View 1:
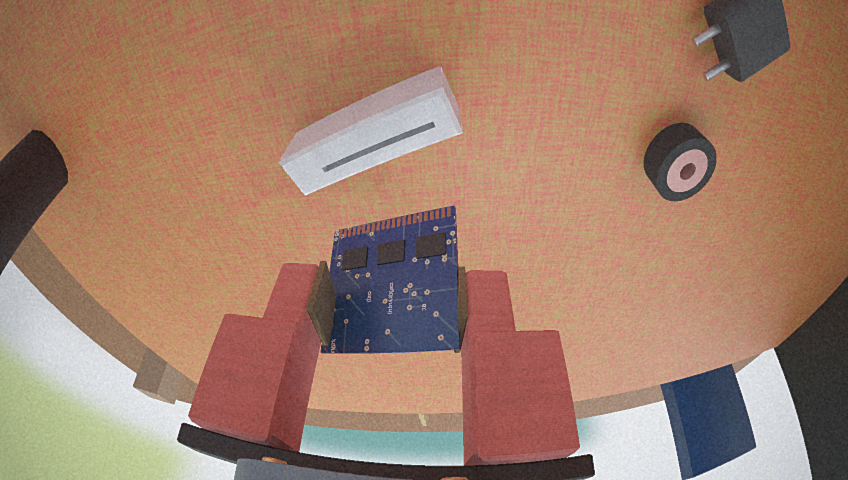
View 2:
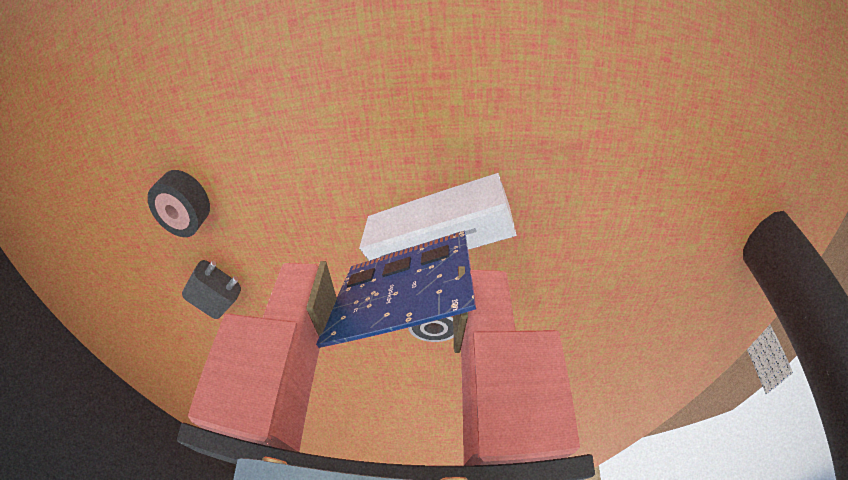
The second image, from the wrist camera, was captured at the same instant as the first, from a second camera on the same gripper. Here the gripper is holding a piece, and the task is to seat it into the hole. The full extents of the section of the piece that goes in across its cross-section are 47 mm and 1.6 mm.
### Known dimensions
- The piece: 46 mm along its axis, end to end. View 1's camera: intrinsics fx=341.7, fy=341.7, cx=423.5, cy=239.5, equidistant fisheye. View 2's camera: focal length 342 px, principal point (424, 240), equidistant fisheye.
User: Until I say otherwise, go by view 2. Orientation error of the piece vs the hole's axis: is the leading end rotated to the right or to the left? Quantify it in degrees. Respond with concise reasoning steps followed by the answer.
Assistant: Leading end at (406, 250)
30 mm back along its center line: (396, 295)
If it were straight, that would be at (398, 314)
The difference has a component of 2.4 px to the left
At about 3.2 px/mm, that's 2.4 / 3.2 = 0.7 mm
Its tail end leans asin(0.7 / 30) = 1° that way, so its leading end points to the right
Final answer: right, 1°
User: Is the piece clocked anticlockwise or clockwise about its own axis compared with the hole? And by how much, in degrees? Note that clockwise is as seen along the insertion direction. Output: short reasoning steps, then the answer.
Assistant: Across its leading end, its midline runs from (353, 267) to (464, 232)
Matched to the hole, that would run from (354, 269) to (463, 229)
So it's rolled about 2° clockwise
Final answer: clockwise, 2°
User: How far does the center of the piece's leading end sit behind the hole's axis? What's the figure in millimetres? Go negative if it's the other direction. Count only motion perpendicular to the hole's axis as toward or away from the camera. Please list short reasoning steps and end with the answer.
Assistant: View 2: leading end at (406, 250), hole at (426, 244)
View 1: leading end at (391, 219), hole at (374, 147)
Let g be the gap along the axis, d the offset away from view 2's camera, and s the offset to the right in view 2
s ≈ -8.2 mm
In view 2 it looks 2.8 mm out along the axis: 0.67 g + 0.74 d + 0.03 s = 2.8
In view 1 it looks 22.9 mm out along the axis: 0.53 g - 0.83 d + 0.18 s = 22.9
Solving: g = 21.7 mm, d = -15.5 mm
Final answer: -15.5
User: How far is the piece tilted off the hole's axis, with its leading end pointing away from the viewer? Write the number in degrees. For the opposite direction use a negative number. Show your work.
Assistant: If it were straight, the piece would be seen about 44° from end-on
It's seen about 28° from end-on
Its tail end leans 44 - 28 = 16° toward the viewer, so its leading end points away from the viewer
Final answer: +16
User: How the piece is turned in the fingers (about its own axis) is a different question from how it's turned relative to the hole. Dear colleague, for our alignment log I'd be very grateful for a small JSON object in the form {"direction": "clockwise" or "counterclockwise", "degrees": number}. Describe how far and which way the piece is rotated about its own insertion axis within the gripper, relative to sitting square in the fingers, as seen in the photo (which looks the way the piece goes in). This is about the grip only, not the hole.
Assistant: {"direction": "counterclockwise", "degrees": 22}
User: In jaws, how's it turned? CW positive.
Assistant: -22°
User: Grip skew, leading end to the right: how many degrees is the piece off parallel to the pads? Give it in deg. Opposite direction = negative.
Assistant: +1
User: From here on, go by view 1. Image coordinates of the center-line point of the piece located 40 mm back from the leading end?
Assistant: (384, 332)
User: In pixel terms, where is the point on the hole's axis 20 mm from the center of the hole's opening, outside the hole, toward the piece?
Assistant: (367, 179)
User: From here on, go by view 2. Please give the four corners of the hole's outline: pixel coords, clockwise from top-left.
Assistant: (379, 256), (475, 227), (477, 231), (382, 259)
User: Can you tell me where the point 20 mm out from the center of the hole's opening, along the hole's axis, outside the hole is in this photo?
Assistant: (424, 276)
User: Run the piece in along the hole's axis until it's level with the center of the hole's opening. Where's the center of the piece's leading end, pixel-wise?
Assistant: (410, 215)
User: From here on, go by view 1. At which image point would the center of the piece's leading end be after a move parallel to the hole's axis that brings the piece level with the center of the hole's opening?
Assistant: (395, 182)
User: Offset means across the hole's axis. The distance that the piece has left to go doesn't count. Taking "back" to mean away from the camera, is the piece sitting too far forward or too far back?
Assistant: too far back
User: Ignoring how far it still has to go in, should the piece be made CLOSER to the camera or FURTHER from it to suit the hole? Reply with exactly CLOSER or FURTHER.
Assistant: CLOSER
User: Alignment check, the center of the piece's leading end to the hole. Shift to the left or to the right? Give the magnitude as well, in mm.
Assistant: left, 10.3 mm
